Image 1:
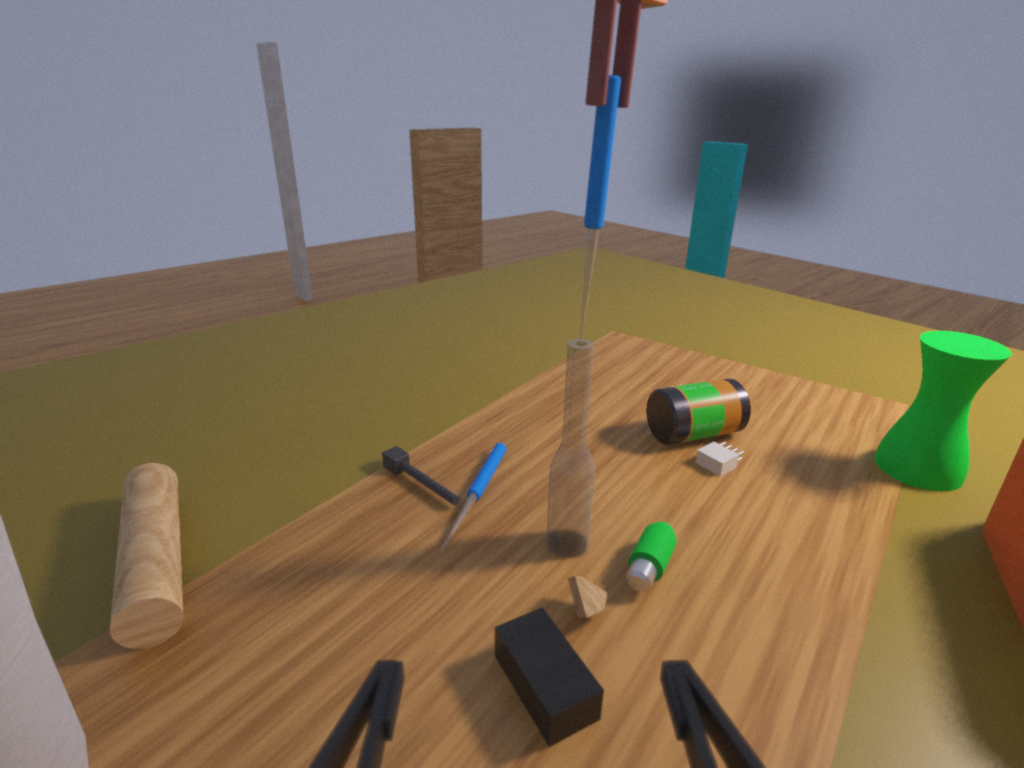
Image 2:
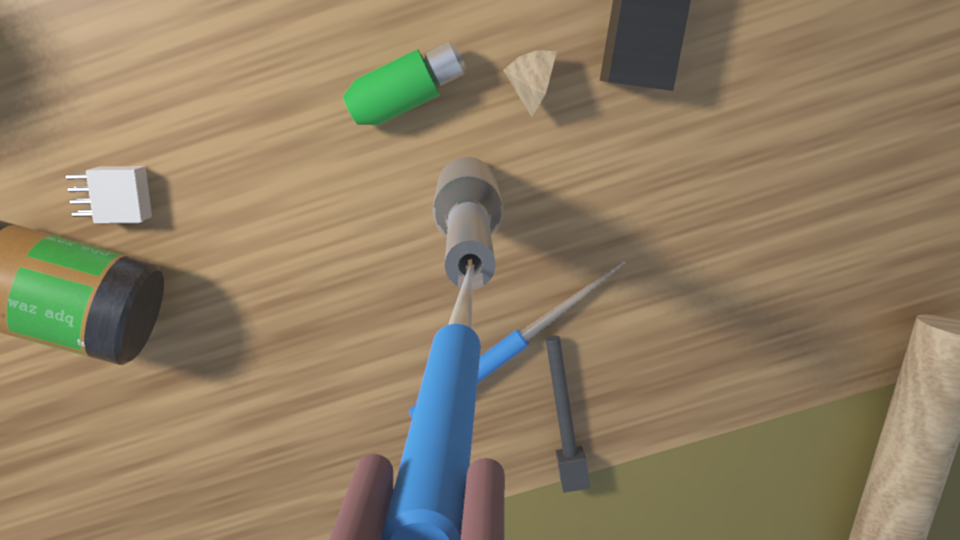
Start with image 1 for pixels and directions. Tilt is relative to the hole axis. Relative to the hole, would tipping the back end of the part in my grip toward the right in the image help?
No
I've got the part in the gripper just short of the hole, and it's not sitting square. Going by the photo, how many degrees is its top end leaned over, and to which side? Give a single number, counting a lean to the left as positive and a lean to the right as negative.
-2.4°
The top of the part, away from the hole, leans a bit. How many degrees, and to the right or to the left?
2.4° to the right
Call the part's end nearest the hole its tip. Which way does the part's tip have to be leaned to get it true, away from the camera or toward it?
Away
